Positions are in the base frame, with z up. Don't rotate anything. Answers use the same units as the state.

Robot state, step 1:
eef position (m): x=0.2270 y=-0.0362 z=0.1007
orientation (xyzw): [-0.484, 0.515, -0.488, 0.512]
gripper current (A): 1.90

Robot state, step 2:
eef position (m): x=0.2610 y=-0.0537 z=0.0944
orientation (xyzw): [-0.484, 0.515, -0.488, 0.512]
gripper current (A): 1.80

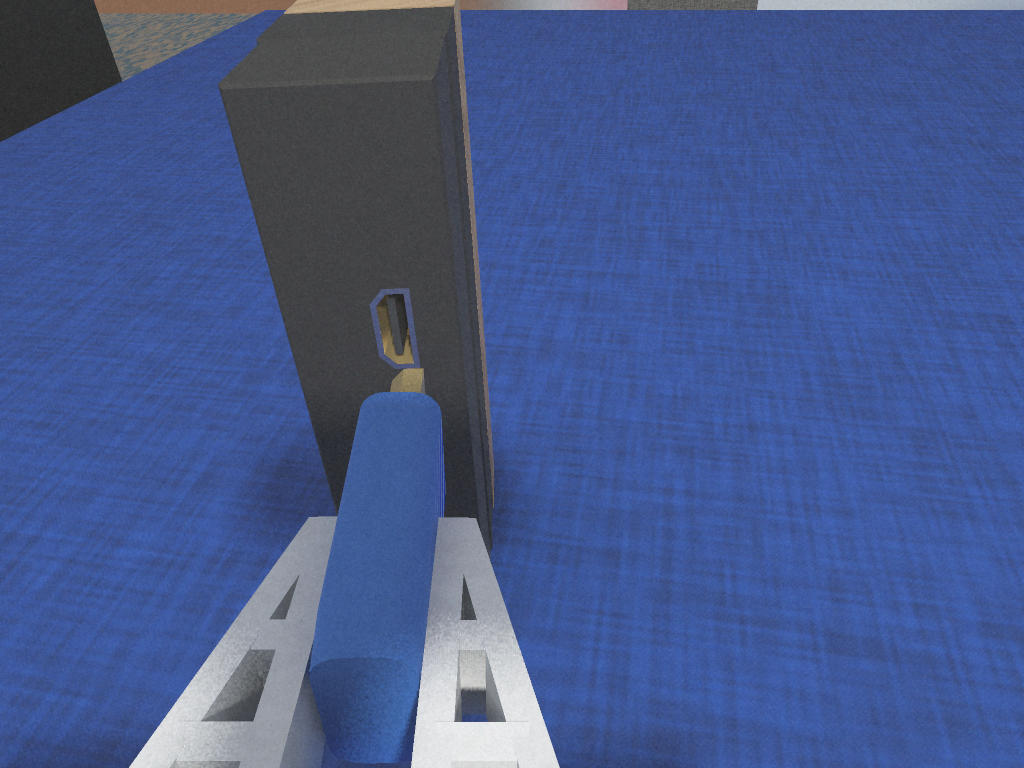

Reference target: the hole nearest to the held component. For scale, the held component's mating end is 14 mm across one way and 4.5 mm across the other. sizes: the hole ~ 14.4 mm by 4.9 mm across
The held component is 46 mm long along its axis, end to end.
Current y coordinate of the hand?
-0.0537 m
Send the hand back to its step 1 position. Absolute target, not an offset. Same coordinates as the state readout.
x=0.2270 y=-0.0362 z=0.1007
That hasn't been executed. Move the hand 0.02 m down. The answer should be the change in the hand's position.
x=0.0000 y=0.0000 z=-0.0200
